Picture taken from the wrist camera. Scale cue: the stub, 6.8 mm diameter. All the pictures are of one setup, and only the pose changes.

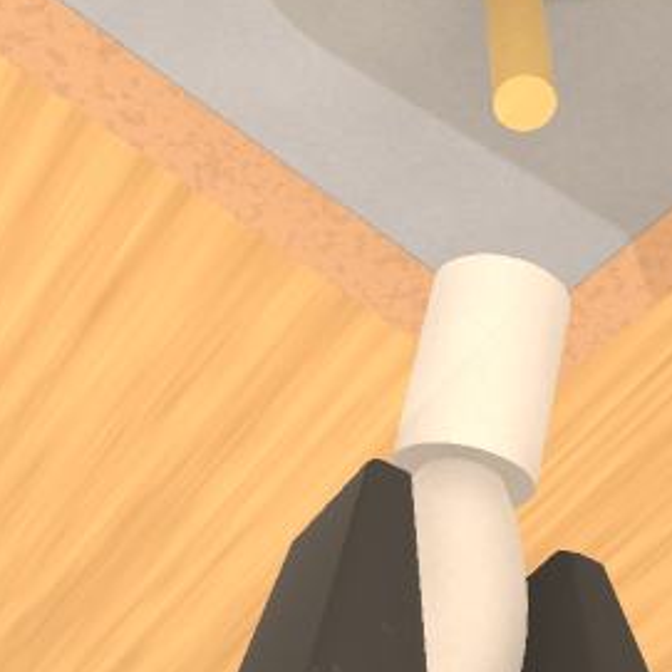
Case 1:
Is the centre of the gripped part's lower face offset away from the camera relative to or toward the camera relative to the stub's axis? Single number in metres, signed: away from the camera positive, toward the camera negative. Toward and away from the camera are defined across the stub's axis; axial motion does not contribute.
0.0014
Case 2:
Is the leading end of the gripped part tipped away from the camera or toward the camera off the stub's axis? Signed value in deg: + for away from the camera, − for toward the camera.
-18
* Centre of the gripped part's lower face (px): (502, 292)

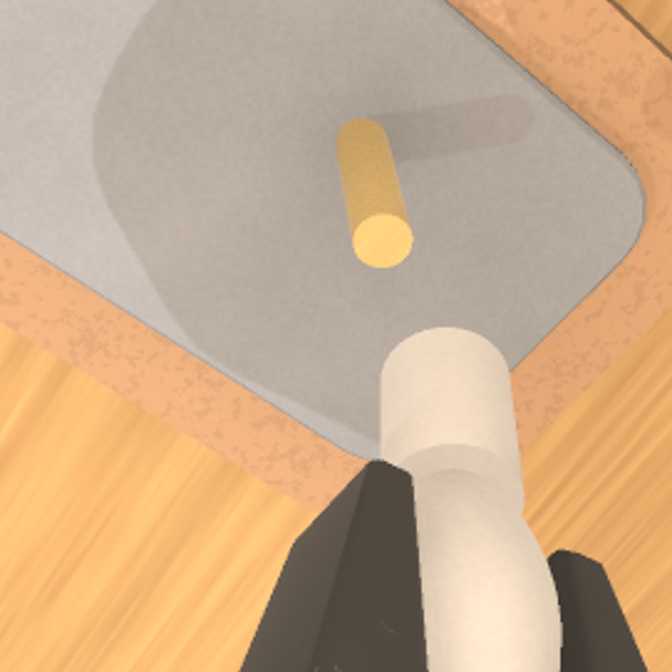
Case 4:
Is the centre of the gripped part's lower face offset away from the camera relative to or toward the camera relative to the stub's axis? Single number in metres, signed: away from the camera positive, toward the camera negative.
0.0027
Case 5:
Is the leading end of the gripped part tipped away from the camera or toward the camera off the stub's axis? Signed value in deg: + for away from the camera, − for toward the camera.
0
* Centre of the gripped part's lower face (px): (444, 381)

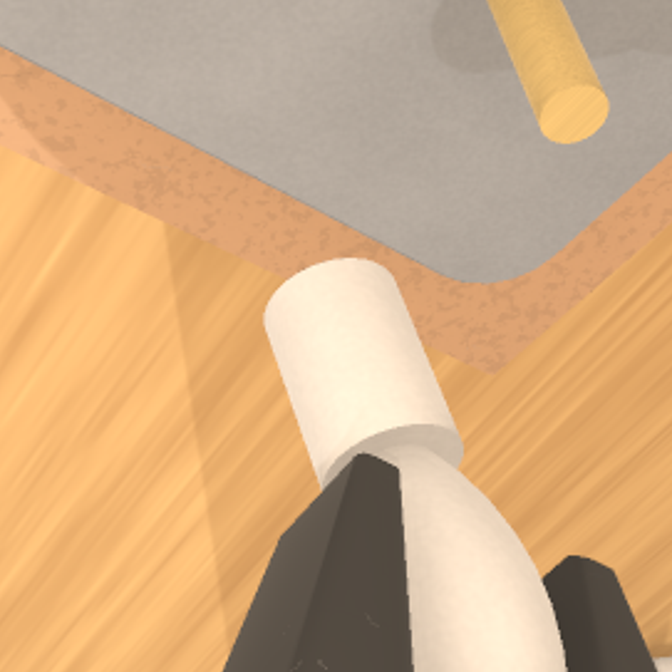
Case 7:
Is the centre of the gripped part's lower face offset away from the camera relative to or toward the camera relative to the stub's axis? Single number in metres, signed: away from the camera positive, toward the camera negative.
0.0045
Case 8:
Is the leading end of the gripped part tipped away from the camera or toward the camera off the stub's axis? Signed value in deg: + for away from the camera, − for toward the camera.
-5
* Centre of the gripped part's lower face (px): (330, 304)

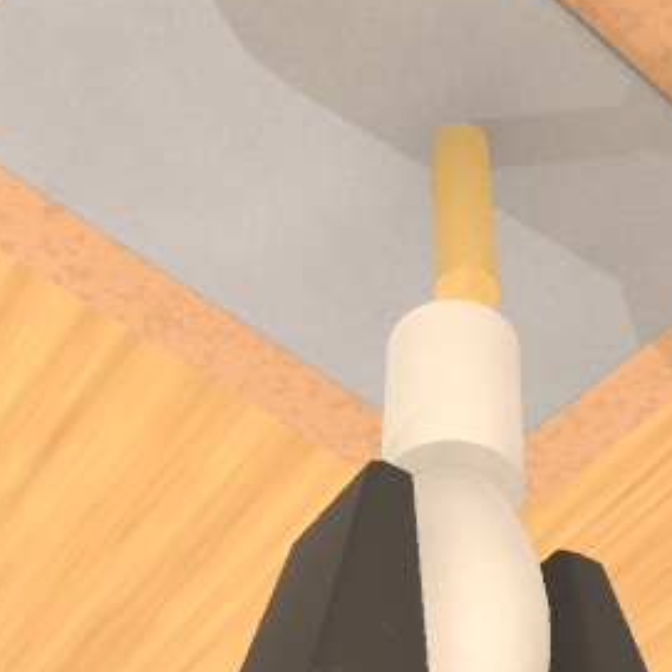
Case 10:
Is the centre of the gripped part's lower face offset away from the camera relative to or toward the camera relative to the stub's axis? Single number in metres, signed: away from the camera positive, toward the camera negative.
-0.0021
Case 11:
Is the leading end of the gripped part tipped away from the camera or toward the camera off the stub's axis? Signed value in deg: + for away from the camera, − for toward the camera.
0
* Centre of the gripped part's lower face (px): (453, 349)

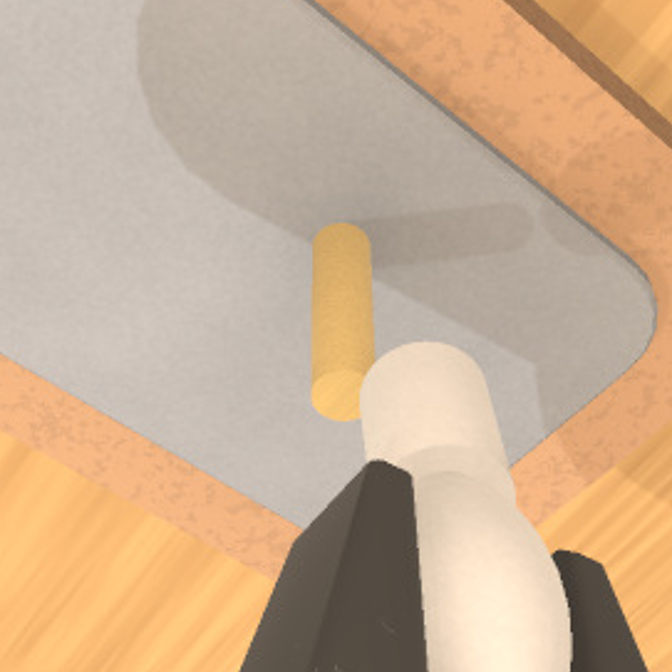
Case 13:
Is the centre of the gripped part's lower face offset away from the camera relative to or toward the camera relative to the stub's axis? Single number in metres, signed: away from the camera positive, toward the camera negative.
-0.0017
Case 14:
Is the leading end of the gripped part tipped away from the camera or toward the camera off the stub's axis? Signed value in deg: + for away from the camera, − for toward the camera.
9
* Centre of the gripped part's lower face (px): (423, 397)

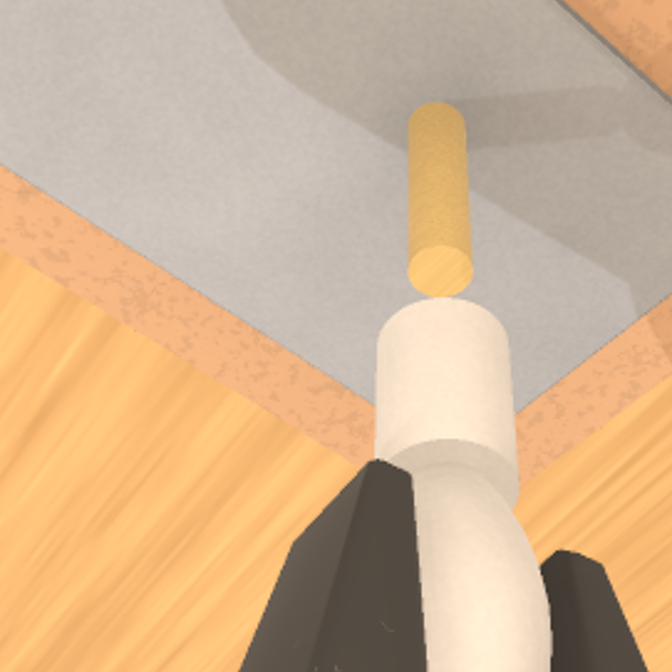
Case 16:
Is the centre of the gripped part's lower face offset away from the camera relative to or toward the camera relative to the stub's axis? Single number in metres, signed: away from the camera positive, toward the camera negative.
0.0000
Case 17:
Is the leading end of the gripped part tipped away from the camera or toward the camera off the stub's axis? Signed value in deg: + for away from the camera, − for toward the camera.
0
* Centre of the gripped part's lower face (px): (442, 347)

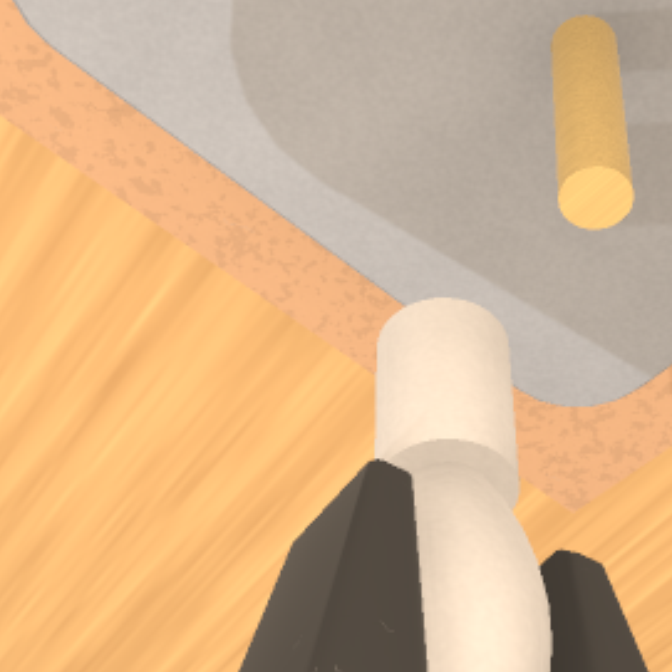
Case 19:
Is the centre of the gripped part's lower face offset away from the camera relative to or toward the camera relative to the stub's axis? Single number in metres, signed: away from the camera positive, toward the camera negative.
0.0168
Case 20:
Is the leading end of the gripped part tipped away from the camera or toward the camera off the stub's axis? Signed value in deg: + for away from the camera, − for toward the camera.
-1
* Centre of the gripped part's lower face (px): (442, 347)

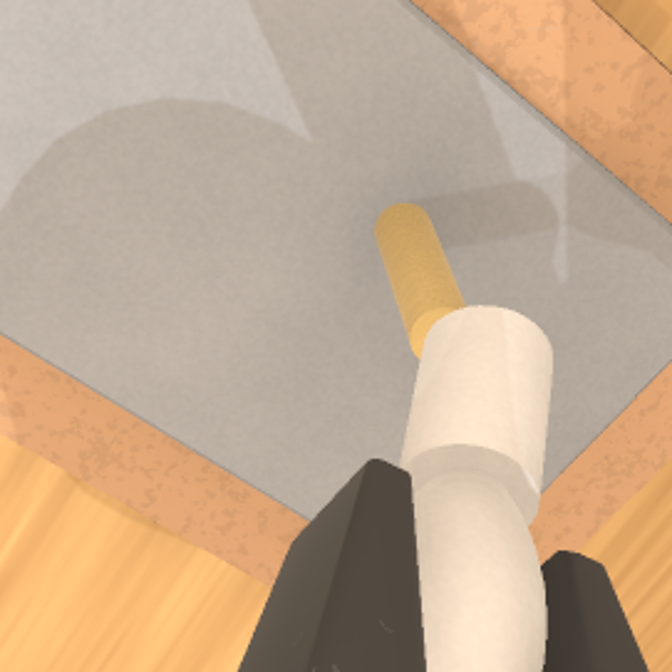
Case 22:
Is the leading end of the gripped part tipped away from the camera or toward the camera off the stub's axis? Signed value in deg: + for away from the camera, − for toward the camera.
-6
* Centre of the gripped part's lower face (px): (488, 355)
